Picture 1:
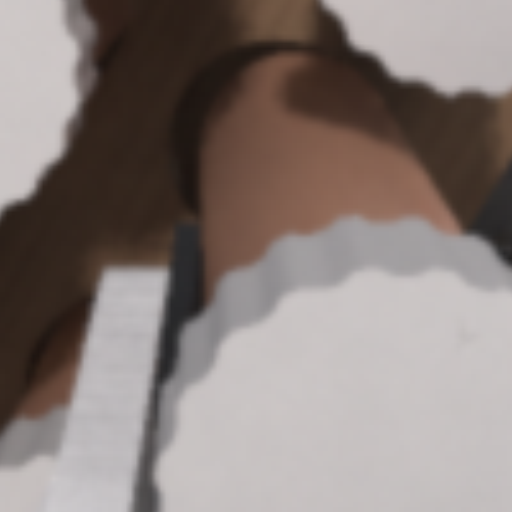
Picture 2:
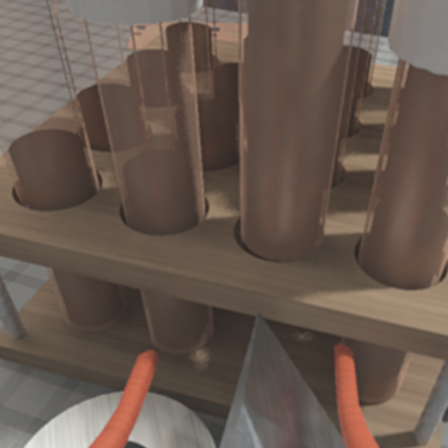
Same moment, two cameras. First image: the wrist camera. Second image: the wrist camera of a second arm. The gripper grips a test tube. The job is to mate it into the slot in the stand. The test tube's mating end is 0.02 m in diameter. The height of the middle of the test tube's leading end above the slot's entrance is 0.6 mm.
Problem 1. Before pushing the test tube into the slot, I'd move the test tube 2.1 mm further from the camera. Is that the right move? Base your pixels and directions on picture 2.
Not yet. Swing the test tube's rear end 3° further from the camera, pivoting on its tip. Then make that move, and guide it straight in.

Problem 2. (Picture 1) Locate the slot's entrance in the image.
x=276, y=147

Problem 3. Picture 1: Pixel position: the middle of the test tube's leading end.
x=297, y=147

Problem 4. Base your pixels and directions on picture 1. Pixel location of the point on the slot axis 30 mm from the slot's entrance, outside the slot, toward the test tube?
x=272, y=201

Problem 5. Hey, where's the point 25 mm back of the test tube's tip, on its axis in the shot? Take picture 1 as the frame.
x=310, y=193

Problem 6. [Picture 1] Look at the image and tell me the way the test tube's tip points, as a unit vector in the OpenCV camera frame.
[-0.08, -0.17, 0.98]

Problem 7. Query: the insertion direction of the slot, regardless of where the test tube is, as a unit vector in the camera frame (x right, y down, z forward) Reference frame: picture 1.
[-0.03, -0.16, 0.99]

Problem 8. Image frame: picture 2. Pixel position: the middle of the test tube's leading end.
x=282, y=235

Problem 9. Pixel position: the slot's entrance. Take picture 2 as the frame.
x=279, y=231

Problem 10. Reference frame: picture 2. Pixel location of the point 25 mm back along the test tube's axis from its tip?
x=288, y=145

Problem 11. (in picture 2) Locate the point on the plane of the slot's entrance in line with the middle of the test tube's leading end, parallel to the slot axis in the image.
x=282, y=237

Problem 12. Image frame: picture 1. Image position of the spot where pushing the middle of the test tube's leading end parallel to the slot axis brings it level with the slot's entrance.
x=297, y=146
